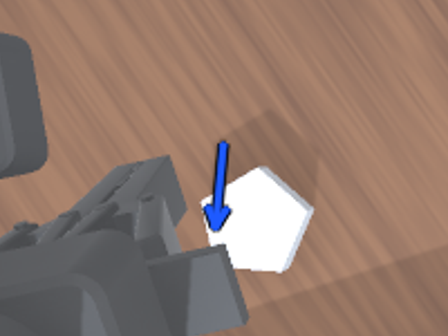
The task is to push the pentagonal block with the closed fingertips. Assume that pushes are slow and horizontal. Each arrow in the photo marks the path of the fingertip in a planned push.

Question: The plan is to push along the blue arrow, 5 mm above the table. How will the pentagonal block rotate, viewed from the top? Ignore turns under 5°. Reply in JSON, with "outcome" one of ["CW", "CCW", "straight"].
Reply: {"outcome": "CCW"}
